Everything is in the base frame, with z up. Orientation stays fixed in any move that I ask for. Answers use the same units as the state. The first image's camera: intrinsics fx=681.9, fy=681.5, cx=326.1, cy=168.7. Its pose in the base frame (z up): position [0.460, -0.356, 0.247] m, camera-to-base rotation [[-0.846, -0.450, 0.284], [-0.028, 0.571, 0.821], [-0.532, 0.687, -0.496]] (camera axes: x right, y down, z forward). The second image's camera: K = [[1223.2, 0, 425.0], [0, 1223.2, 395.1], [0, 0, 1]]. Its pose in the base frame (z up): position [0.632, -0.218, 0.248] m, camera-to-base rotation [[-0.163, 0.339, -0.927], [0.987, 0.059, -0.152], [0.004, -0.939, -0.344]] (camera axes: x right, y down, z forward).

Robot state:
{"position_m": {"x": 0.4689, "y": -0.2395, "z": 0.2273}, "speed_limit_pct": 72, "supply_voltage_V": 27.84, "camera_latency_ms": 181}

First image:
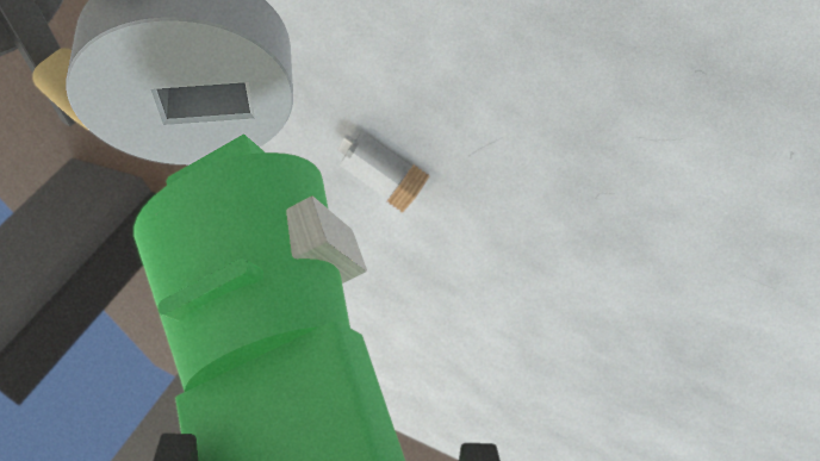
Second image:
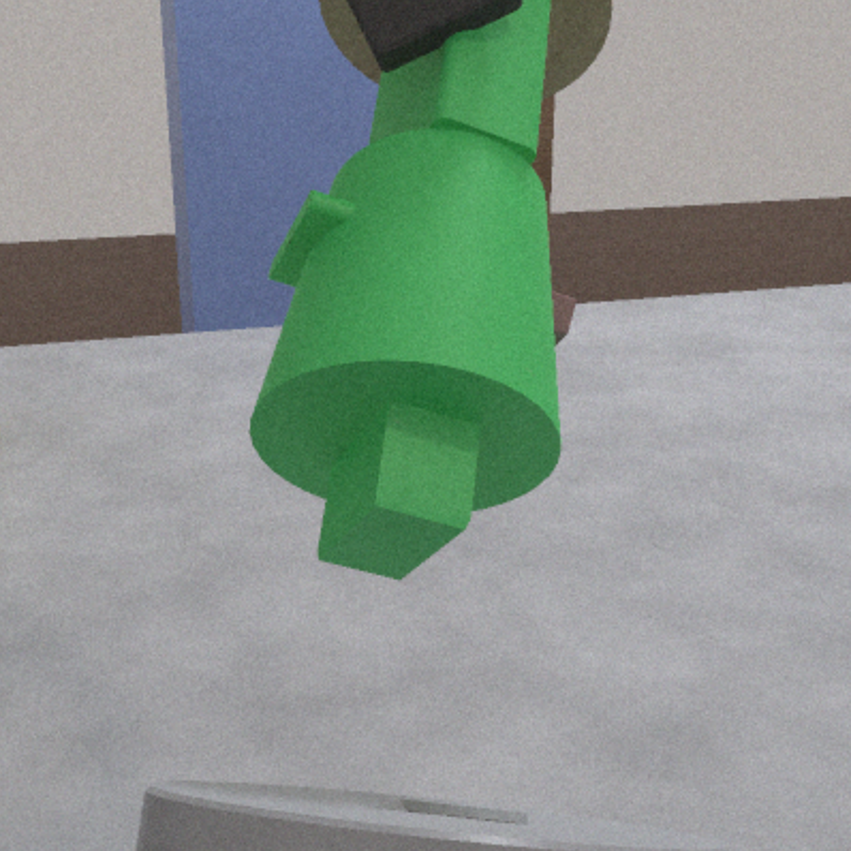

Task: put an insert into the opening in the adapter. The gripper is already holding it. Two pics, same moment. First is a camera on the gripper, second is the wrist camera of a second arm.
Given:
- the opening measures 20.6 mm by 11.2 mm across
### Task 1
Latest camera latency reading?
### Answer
181 ms
